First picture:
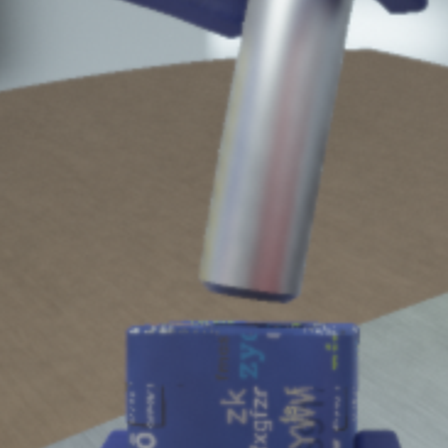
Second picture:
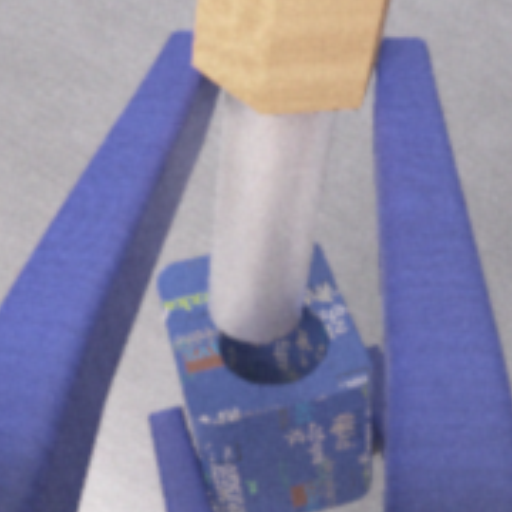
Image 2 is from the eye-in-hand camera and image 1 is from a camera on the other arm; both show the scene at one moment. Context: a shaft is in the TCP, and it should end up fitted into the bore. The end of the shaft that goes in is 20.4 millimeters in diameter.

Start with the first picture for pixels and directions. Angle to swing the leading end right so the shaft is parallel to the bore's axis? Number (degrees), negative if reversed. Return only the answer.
8
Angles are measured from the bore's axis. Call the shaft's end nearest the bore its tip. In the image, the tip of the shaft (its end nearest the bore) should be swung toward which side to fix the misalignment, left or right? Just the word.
right
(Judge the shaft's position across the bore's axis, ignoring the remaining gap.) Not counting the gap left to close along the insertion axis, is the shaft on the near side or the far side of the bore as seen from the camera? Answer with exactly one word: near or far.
far
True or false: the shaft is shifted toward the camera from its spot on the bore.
False
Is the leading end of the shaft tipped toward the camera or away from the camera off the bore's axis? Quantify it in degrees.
5° away
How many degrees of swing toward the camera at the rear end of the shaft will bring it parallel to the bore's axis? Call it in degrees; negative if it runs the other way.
-5
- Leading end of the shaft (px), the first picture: (247, 295)
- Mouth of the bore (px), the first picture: (256, 325)
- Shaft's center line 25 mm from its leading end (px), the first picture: (269, 170)
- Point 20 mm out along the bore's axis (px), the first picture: (258, 220)
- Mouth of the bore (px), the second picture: (273, 340)
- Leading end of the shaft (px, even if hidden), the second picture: (254, 311)
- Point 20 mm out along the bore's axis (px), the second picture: (266, 280)
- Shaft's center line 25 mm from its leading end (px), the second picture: (264, 232)
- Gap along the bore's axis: 0.57 cm
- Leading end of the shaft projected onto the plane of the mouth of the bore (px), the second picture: (256, 327)
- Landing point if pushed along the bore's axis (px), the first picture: (247, 324)
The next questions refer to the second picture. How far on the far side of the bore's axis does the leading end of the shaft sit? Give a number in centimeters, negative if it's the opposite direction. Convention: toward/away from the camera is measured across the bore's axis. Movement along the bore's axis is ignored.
0.44
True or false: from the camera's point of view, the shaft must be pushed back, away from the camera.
False
